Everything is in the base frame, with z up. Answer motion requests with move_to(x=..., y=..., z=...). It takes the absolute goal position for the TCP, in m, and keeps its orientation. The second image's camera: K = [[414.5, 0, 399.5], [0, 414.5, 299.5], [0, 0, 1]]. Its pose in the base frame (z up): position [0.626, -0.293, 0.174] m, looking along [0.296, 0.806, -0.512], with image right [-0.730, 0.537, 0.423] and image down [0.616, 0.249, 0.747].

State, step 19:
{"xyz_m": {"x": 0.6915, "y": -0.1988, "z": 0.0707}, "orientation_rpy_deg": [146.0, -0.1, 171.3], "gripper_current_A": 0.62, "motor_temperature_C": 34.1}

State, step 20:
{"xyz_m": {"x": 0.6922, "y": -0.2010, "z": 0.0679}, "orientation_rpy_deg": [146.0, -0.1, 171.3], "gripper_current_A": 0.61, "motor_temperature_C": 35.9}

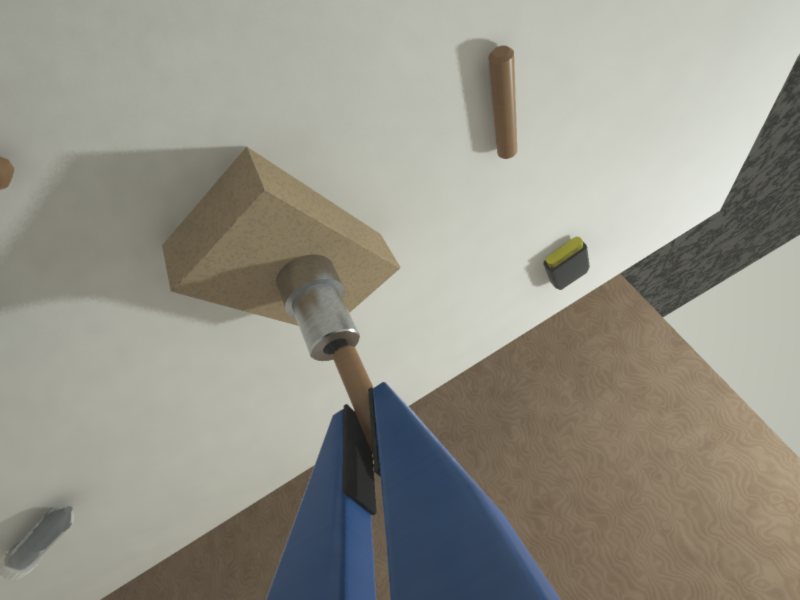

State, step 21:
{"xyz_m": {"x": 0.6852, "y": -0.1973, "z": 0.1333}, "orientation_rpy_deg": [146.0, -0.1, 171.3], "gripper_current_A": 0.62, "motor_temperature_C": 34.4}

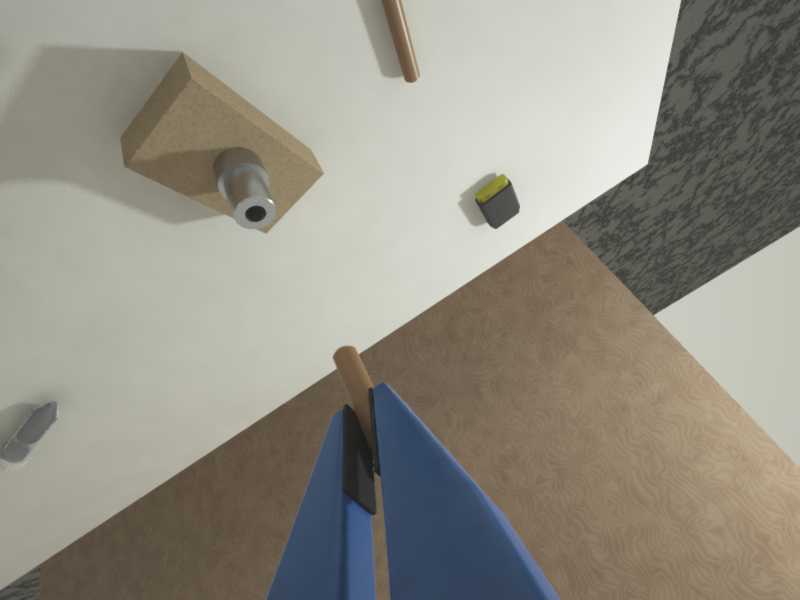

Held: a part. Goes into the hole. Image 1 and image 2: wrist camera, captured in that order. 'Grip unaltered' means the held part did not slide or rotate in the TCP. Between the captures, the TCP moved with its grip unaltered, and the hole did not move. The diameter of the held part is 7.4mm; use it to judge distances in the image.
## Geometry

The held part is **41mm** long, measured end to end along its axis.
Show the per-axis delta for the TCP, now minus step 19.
{"x": -0.0063, "y": 0.0015, "z": 0.0626}
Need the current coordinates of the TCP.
{"x": 0.6852, "y": -0.1973, "z": 0.1333}
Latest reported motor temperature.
34.4 C
